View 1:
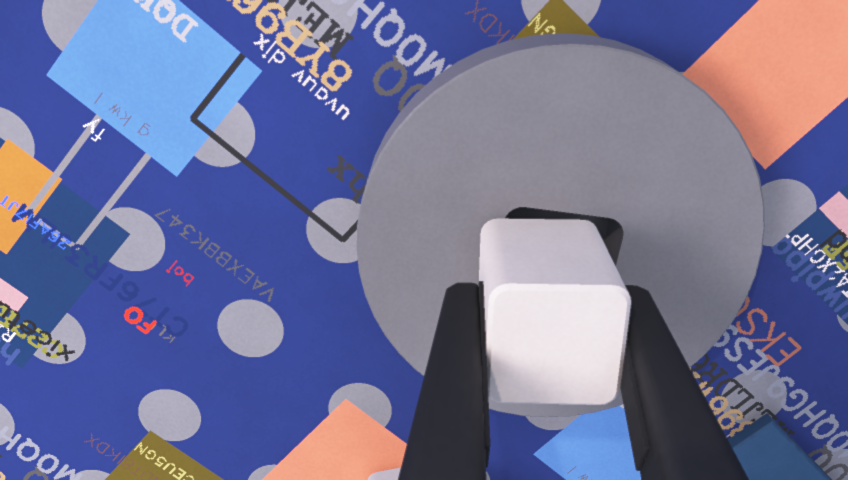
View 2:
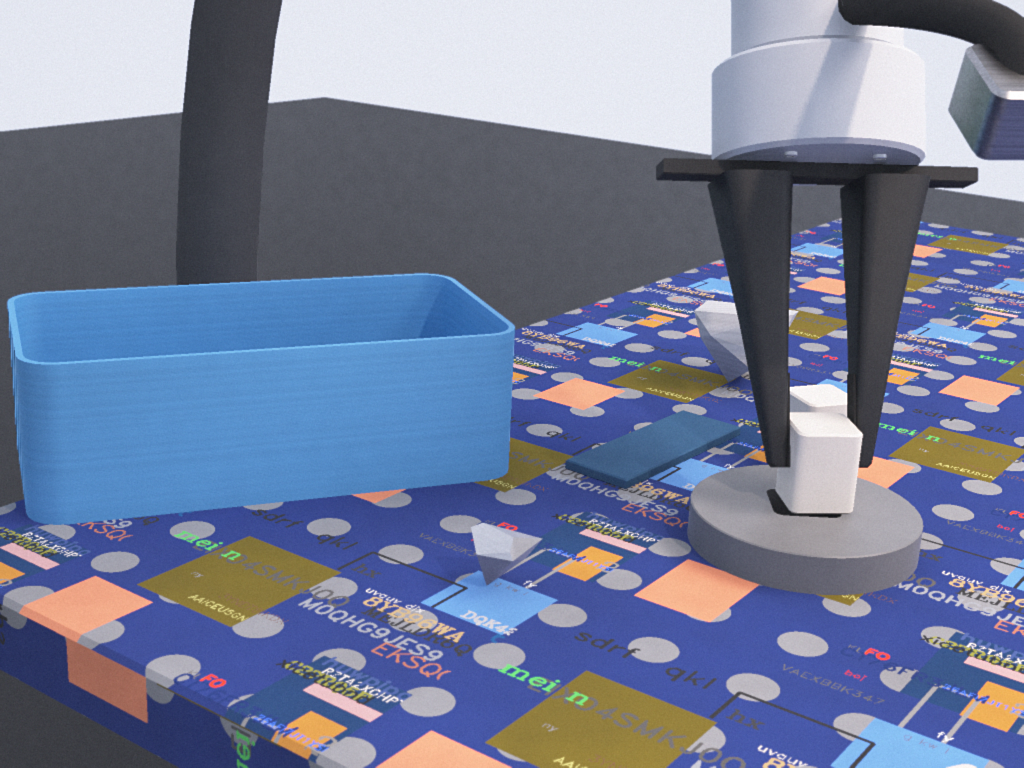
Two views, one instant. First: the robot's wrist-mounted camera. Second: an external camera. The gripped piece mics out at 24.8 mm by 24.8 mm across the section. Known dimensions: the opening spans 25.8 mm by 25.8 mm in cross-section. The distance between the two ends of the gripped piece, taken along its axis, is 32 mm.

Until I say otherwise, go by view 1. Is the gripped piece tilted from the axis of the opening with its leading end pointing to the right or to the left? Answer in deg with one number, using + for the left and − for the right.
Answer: 0

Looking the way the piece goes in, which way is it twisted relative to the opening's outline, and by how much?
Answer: Counterclockwise, 7°

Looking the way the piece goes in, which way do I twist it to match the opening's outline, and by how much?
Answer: Clockwise, 7°
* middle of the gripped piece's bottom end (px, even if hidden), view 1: [536, 270]
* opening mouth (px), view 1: [555, 267]
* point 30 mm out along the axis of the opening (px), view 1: [577, 338]
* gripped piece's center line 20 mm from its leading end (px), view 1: [547, 315]
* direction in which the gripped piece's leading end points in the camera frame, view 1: [0.02, -0.39, 0.92]
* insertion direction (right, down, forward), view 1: [0.02, -0.39, 0.92]
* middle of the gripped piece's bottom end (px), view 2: [813, 501]
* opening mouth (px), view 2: [803, 503]
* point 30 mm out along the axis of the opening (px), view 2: [812, 429]
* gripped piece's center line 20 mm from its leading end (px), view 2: [819, 453]
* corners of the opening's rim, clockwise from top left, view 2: [764, 488], [830, 491], [843, 518], [774, 514]
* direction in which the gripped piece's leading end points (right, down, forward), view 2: [-0.04, 0.95, 0.31]
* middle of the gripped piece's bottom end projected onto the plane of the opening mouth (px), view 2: [813, 502]
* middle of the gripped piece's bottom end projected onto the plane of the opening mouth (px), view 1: [535, 270]

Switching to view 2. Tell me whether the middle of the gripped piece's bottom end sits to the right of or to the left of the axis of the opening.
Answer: right
